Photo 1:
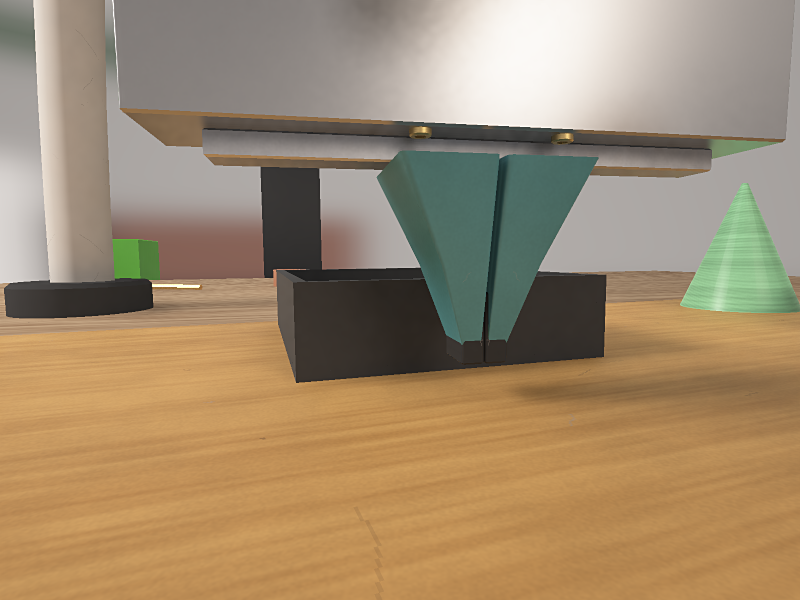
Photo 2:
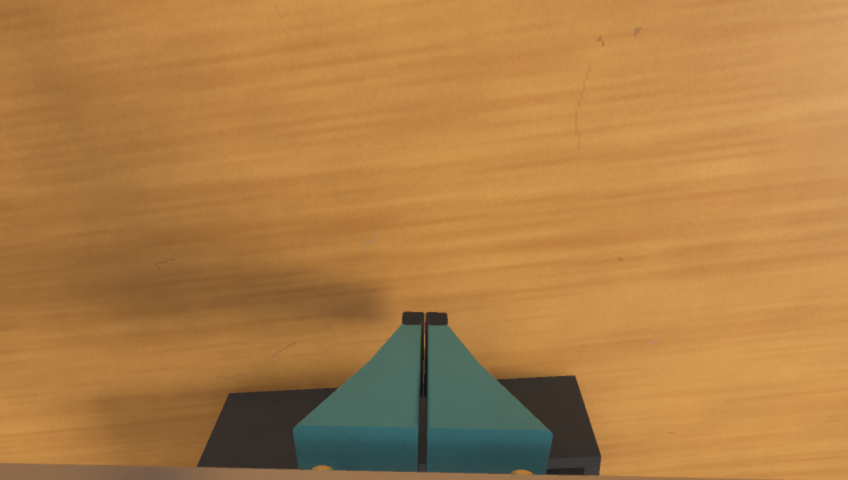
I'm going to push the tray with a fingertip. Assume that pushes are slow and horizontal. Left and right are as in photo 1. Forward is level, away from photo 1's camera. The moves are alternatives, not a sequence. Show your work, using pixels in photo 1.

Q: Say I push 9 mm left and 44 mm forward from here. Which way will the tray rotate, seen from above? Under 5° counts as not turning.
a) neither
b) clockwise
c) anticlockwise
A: Center of mass: (406, 316)
Path: (475, 358) to (430, 331)
Looking along the push, its line passes 1 mm left of the center of mass.
That leaves almost no lever to turn it.
Answer: a

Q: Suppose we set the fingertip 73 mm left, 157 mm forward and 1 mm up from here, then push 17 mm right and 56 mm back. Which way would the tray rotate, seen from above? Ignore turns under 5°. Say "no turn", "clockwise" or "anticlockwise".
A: Center of mass: (406, 316)
Path: (308, 299) to (321, 309)
Looking along the push, its line passes 35 mm right of the center of mass.
Pushing on the right turns it counterclockwise.
Answer: anticlockwise
